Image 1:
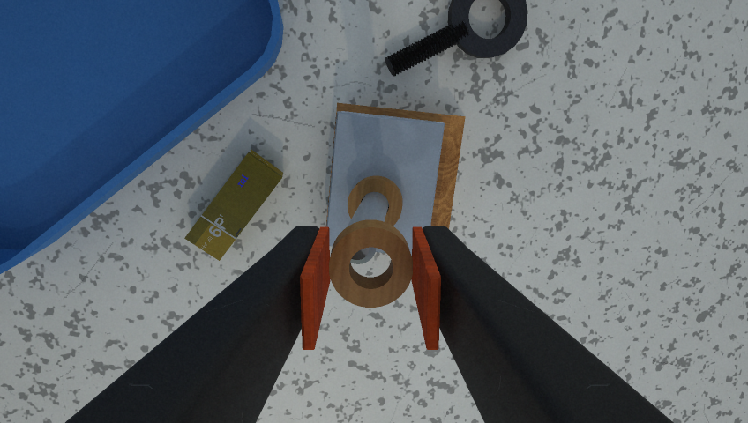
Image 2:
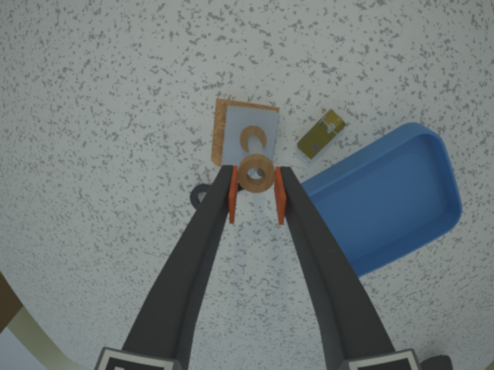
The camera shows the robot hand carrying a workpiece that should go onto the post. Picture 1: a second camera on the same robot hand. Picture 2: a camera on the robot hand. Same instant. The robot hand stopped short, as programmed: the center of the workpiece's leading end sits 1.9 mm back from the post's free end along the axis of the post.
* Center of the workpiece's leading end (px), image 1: (370, 257)
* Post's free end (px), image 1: (356, 247)
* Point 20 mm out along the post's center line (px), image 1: (344, 275)
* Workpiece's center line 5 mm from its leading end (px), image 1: (370, 264)
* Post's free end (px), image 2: (262, 171)
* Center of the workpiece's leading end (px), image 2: (256, 170)
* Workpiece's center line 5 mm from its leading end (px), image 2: (256, 174)
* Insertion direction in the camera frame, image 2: [-0.07, -0.47, 0.88]
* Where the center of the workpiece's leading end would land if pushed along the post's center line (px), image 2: (256, 168)
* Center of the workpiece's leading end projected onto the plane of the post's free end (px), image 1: (371, 255)
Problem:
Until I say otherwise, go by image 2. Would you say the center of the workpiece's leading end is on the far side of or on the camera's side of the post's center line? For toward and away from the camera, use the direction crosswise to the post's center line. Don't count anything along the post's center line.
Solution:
Camera's side
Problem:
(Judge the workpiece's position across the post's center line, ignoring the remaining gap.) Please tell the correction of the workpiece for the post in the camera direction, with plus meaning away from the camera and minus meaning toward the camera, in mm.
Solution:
+3 mm
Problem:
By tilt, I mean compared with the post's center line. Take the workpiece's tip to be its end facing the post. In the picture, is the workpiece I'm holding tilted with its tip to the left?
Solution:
No
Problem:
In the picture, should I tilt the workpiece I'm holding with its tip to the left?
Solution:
Yes
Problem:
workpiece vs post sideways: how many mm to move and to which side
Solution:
3 mm, right
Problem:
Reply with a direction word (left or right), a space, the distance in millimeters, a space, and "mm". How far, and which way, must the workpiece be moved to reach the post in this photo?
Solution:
right 3 mm
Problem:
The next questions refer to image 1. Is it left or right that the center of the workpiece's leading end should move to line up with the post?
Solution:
Left
